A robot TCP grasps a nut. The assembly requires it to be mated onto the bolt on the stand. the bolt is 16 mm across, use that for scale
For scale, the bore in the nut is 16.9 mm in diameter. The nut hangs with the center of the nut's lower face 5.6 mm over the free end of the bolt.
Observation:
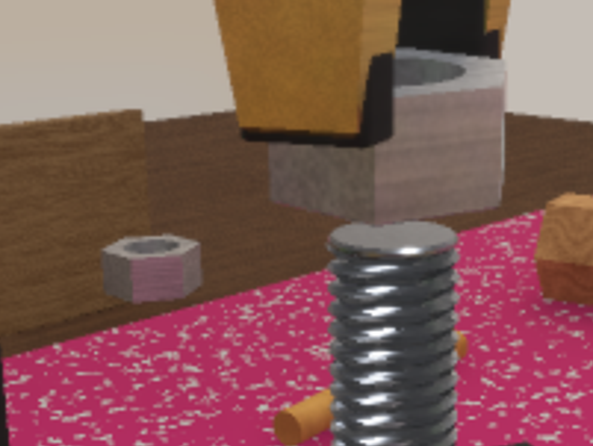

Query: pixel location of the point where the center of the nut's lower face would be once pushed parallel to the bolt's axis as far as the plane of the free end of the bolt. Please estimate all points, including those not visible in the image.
(392,232)
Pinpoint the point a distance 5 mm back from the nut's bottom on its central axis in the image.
(391,145)
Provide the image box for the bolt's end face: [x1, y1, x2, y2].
[331, 219, 454, 249]
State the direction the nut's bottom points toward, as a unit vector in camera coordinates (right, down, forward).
[0.01, 0.94, 0.34]
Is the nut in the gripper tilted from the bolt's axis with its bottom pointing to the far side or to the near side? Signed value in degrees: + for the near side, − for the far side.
-5
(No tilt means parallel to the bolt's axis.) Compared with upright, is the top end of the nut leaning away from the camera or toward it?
toward
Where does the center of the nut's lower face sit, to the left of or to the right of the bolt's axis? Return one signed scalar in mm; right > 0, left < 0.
0
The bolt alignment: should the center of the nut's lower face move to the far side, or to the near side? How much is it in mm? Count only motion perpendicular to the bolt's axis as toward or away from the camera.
0 mm
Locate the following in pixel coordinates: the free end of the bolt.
(393,233)
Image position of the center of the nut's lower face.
(391,186)
